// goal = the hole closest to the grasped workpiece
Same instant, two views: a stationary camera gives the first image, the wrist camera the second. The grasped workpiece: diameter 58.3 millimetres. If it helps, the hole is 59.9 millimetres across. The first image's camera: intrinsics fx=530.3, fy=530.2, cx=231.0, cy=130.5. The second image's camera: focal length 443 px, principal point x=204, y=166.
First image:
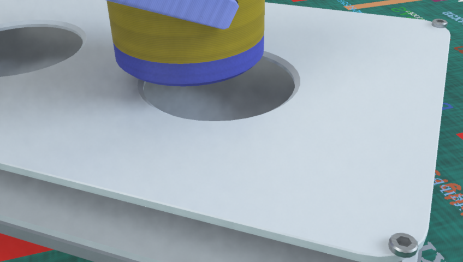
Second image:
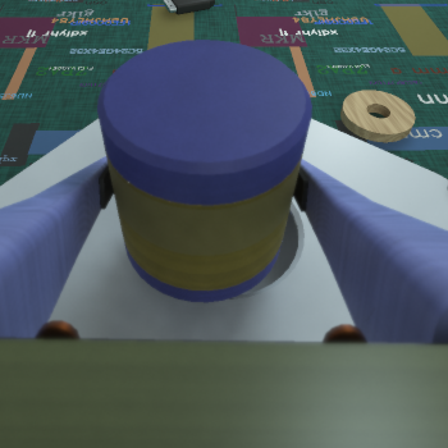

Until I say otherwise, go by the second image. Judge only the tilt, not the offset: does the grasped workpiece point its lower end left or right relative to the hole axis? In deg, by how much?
0°

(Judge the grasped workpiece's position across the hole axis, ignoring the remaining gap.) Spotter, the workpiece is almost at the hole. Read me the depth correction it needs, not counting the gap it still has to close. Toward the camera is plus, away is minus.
-9.6 mm

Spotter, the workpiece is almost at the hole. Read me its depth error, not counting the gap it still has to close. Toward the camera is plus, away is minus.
+9.6 mm
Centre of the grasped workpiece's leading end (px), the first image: x=190, y=54
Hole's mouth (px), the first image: x=219, y=78
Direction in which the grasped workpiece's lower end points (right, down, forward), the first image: [0.02, 0.84, 0.54]
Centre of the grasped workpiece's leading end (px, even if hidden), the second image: x=202, y=233
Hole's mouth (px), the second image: x=224, y=226
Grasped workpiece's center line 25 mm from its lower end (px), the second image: x=203, y=189
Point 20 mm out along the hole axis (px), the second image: x=227, y=194
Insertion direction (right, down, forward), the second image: [-0.01, 0.70, 0.72]
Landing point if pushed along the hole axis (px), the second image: x=202, y=245
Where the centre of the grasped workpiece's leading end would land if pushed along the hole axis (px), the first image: x=191, y=72
